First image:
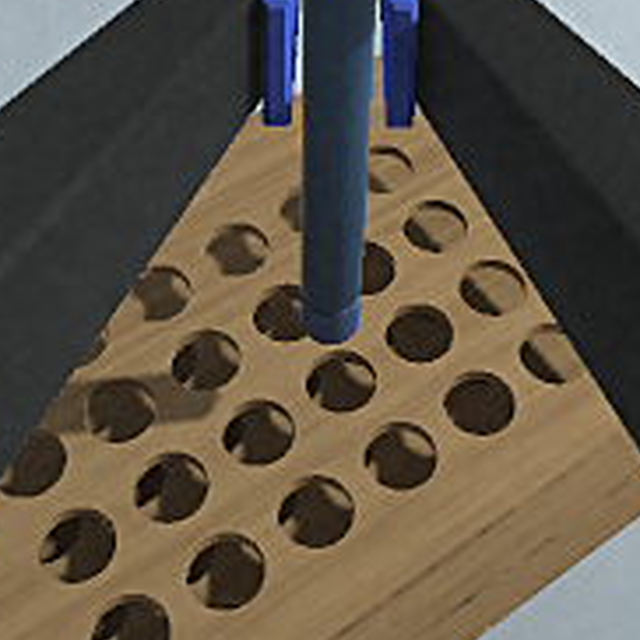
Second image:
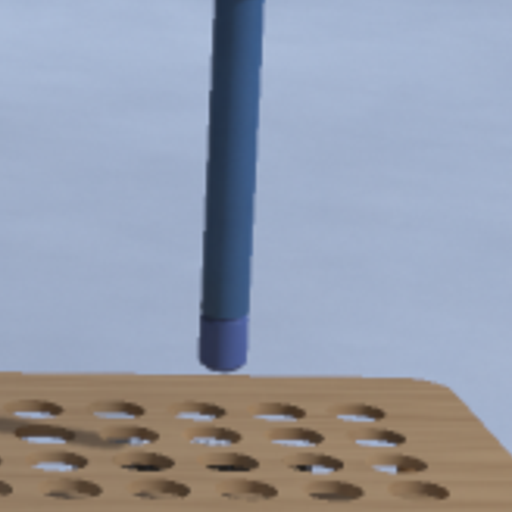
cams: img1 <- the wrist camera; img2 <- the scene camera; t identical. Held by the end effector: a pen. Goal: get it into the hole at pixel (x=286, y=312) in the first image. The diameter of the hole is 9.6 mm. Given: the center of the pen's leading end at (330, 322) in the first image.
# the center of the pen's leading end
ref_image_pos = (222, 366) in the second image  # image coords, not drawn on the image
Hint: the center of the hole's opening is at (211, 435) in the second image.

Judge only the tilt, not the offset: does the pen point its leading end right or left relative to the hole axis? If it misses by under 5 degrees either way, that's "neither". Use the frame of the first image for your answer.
neither

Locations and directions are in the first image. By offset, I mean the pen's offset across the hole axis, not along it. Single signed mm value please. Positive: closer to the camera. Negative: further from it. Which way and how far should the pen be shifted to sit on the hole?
-12.3

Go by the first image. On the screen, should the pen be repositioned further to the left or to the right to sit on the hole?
It should be repositioned further to the left.

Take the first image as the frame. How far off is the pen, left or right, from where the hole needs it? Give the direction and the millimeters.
5.8 mm right

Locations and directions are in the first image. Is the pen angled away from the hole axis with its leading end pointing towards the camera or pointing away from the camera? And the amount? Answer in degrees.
5 degrees away
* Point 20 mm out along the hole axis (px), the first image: (284, 222)
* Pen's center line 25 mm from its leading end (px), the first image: (333, 210)
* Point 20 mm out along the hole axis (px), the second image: (220, 312)
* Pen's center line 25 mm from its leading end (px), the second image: (229, 208)
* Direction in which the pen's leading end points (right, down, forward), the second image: [-0.04, 0.95, 0.31]
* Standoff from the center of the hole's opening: 15.2 mm
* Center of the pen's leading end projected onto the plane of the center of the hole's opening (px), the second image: (215, 462)
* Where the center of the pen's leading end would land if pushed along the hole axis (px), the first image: (329, 390)
